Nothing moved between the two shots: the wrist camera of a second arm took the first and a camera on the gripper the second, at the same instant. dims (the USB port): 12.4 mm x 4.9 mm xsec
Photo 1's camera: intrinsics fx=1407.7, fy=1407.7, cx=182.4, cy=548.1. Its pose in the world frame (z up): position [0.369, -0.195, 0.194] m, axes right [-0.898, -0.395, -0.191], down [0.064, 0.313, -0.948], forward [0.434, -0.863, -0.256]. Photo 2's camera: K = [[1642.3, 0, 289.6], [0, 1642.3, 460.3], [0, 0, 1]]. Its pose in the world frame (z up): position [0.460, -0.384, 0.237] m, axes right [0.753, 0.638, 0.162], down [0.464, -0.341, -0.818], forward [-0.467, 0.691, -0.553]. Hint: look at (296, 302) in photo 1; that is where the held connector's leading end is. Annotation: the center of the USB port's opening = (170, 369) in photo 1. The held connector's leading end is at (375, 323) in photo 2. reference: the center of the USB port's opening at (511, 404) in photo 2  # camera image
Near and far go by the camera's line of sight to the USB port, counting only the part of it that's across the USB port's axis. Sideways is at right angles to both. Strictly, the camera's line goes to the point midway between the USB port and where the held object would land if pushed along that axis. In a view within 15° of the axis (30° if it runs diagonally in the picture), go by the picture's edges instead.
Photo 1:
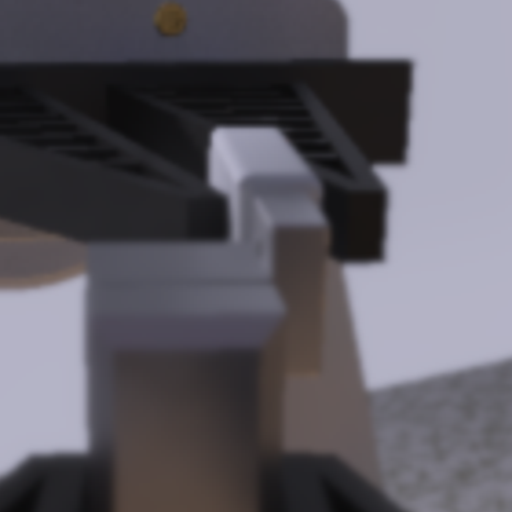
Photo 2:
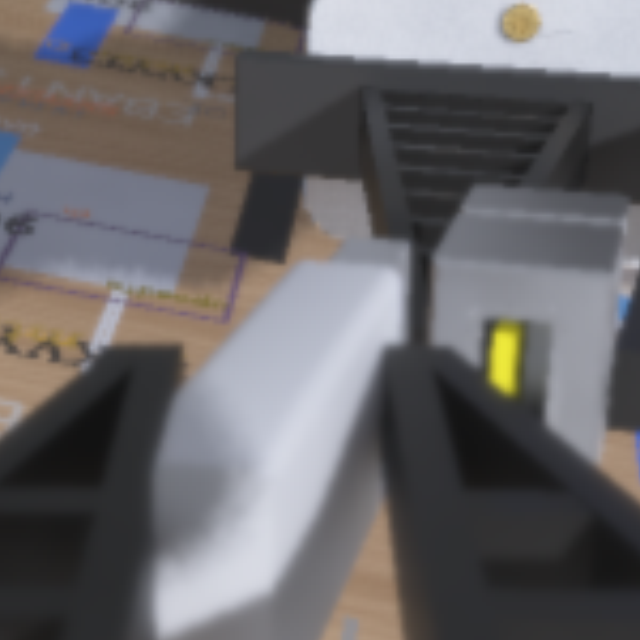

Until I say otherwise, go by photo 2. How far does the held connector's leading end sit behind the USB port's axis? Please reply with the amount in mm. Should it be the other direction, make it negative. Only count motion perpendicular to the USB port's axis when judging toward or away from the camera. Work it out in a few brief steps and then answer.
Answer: Photo 2: tip at (375, 323), USB port at (511, 404)
Photo 1: tip at (296, 302), USB port at (170, 369)
Let g be the gap along the axis, d the offset away from photo 2's camera, and s the offset to the right in photo 2
s ≈ -10.9 mm
In photo 2 it looks -2.5 mm out along the axis: 0.36 g + 0.92 d + 0.12 s = -2.5
In photo 1 it looks 3.6 mm out along the axis: 0.28 g - 0.94 d - 0.19 s = 3.6
Solving: g = 0.5 mm, d = -1.5 mm
Final answer: -1.5
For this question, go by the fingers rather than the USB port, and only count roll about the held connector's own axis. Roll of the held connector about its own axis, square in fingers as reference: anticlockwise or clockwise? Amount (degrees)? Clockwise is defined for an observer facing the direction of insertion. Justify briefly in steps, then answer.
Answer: Across its tip, its midline runs from (343, 321) to (407, 326)
Square in the fingers, that would run from (343, 321) to (407, 325)
So it's rolled about 1° clockwise
Final answer: Clockwise, 1°
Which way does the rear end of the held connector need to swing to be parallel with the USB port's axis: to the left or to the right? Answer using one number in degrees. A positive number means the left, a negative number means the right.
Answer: 0
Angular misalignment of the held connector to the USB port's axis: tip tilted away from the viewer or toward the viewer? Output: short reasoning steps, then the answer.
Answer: If it were straight, the held connector would be seen about 21° from end-on
It's seen about 18° from end-on
Its rear end leans 21 - 18 = 3° toward the viewer, so its tip points away from the viewer
Final answer: Away
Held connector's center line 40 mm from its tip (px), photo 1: (242, 197)
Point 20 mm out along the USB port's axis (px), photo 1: (160, 308)
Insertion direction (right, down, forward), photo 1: [0.05, 0.39, -0.92]
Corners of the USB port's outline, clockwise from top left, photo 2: (482, 316), (553, 322), (539, 489), (471, 481)
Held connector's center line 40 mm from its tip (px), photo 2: (231, 553)
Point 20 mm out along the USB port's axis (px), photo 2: (473, 522)
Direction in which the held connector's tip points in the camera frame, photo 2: [0.22, -0.35, 0.91]
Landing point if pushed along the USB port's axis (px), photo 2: (376, 321)
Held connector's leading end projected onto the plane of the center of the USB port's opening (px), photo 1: (297, 303)
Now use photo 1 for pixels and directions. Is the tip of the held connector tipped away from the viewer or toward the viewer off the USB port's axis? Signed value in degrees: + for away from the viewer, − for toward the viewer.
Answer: 2
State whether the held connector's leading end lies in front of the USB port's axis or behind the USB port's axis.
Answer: In front
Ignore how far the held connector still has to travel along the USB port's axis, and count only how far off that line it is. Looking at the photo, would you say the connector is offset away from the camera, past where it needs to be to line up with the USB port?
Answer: No
